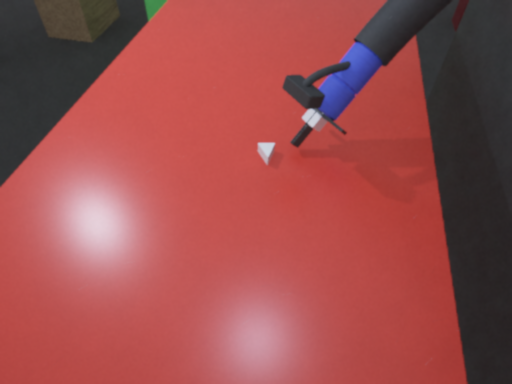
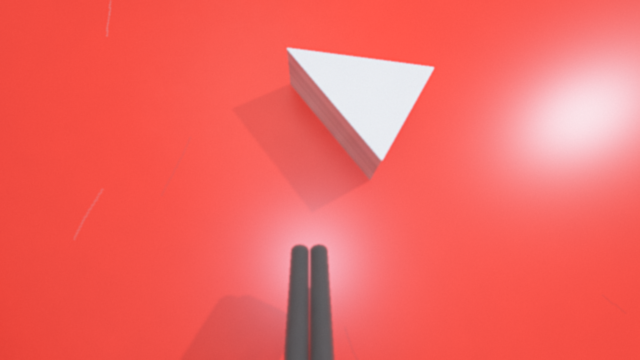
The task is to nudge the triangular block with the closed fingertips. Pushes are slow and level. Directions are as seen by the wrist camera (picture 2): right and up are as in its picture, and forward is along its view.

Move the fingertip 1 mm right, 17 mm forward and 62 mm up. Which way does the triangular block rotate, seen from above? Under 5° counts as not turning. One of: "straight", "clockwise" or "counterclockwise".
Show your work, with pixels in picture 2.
The push goes from [309, 277] to [315, 46].
In picture 2, it goes mostly up.
The center of mass is at [362, 106]. Projected to the push's height, it's at [364, 99].
The push's line passes left of the center of mass.
Pushing up, left of the center of mass, turns it clockwise.
Answer: clockwise
